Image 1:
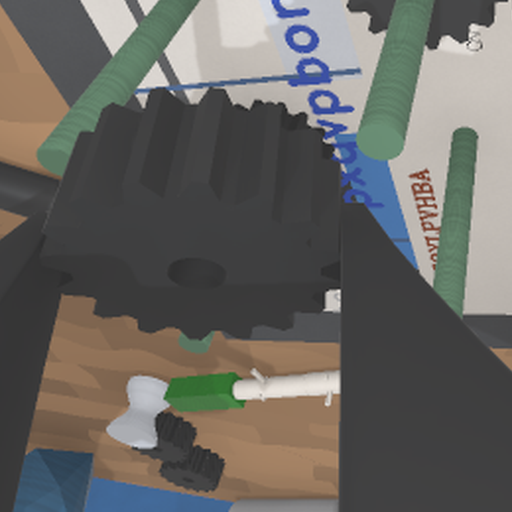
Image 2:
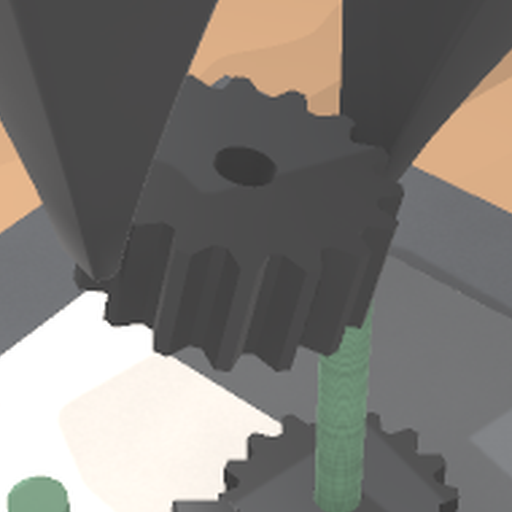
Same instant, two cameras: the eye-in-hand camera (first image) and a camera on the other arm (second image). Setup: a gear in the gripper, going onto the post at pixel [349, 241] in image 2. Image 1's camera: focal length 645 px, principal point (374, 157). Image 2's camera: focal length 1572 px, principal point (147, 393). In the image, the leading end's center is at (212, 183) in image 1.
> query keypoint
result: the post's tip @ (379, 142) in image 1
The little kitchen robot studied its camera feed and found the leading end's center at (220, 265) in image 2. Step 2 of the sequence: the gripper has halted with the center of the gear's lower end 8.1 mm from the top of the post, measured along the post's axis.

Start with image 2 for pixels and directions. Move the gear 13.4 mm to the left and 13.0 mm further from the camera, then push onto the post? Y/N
No. That move goes the wrong way. Swing the gear's back end 12.4° to the left and 3.4° nearer to the camera, pivoting on its leading end. Move the gear 13.4 mm to the right and 13.0 mm further from the camera. Then guide it straight on.
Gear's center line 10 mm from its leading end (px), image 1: (200, 255)
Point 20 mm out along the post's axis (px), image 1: (346, 276)
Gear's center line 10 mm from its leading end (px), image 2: (240, 185)
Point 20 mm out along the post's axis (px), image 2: (357, 89)
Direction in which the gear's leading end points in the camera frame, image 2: [-0.16, 0.71, 0.69]
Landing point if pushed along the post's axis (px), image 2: (221, 324)
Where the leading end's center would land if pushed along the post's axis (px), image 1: (235, 137)
